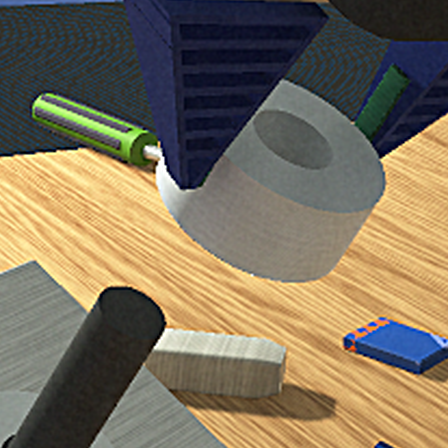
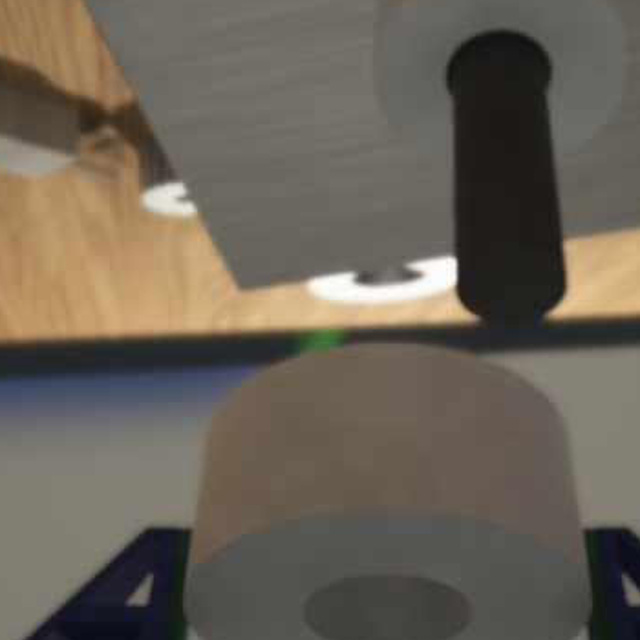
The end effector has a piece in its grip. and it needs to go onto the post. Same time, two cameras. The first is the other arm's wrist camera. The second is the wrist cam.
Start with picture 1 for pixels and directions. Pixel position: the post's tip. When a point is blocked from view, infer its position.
(132, 312)
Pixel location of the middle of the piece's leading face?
(250, 209)
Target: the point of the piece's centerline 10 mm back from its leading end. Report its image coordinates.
(274, 170)
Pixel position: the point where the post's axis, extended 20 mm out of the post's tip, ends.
(179, 236)
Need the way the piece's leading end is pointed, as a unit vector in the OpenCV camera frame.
[-0.49, 0.74, 0.47]
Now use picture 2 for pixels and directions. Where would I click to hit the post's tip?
(511, 287)
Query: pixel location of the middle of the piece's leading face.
(387, 457)
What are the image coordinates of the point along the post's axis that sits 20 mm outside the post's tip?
(519, 418)
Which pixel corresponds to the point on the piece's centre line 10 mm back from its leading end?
(387, 540)
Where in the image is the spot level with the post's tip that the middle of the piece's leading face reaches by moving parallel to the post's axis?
(395, 282)
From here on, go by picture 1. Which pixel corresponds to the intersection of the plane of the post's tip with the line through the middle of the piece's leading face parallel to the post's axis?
(189, 304)
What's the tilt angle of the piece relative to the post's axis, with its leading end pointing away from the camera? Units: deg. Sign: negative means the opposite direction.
+2
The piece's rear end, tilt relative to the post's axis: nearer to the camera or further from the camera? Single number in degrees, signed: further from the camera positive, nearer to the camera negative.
-2
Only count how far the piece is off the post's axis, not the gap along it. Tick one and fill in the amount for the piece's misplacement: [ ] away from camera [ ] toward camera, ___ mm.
Away from camera, 11.7 mm
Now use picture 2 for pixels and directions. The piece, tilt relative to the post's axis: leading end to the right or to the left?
left
